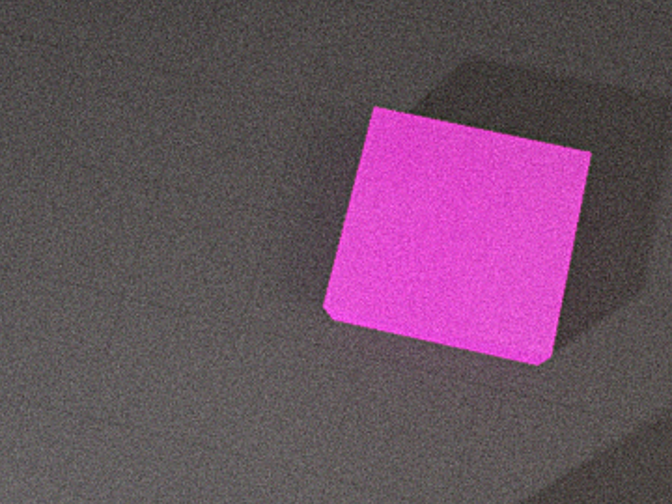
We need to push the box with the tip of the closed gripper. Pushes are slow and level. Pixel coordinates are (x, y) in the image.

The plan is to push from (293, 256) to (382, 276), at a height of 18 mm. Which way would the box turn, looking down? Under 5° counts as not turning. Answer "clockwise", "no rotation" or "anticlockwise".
anticlockwise
